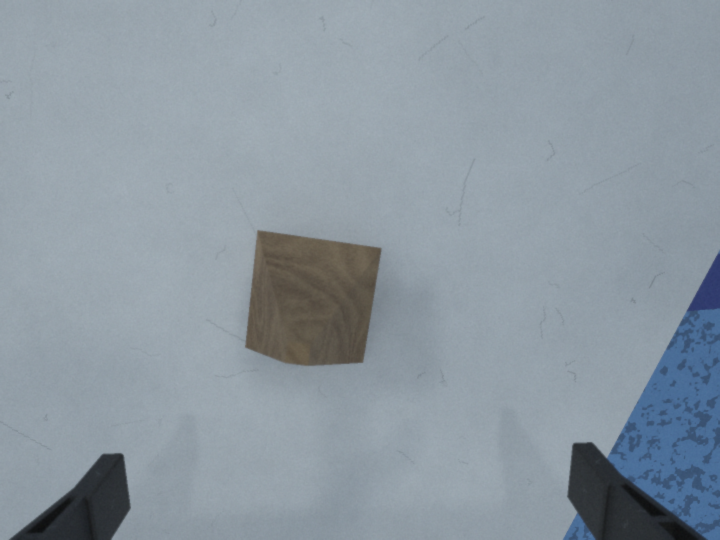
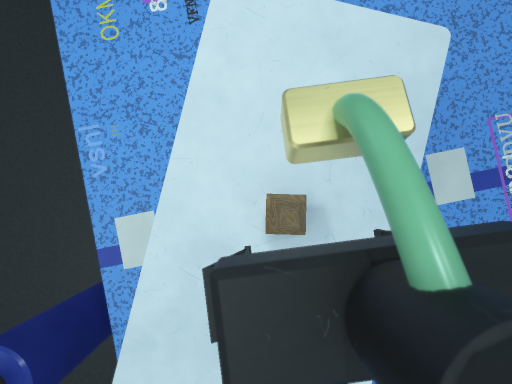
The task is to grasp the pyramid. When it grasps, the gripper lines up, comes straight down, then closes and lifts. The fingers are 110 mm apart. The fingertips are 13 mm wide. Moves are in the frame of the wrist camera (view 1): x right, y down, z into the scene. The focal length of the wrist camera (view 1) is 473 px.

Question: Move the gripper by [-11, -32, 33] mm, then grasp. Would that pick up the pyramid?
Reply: Yes
